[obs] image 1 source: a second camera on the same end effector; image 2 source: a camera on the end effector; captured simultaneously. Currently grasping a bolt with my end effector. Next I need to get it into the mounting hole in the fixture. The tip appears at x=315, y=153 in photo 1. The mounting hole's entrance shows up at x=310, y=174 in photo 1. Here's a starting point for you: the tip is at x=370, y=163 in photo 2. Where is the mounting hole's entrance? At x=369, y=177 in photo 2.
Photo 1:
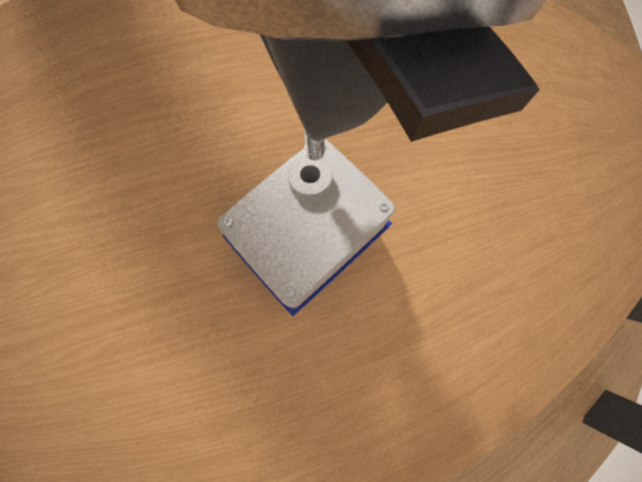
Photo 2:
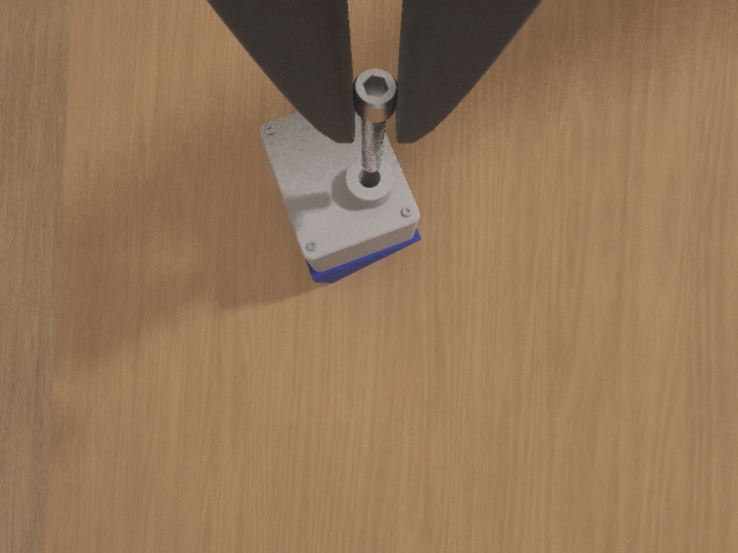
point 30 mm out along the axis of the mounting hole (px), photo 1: x=309, y=139
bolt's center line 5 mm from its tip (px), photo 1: x=314, y=146
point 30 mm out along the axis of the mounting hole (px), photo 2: x=367, y=135
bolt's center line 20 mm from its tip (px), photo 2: x=372, y=130
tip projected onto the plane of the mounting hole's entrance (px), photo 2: x=371, y=183
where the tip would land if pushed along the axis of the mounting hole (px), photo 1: x=314, y=170

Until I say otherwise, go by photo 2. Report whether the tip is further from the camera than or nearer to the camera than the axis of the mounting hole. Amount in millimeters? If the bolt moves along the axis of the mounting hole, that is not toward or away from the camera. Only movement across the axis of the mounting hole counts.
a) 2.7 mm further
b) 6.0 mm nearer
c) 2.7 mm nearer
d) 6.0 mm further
c

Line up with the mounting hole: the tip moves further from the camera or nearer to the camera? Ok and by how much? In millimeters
2.7 mm further

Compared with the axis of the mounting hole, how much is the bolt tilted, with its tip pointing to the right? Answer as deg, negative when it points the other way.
-3

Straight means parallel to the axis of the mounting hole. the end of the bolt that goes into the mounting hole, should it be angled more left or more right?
right

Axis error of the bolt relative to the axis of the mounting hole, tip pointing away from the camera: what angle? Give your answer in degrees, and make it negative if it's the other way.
0

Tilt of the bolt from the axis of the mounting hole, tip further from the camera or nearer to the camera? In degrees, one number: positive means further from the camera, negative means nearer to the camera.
0

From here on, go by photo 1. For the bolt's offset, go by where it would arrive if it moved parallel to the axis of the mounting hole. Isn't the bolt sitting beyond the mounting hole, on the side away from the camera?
Yes

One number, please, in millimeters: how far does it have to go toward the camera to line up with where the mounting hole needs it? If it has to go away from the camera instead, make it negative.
+1.7 mm
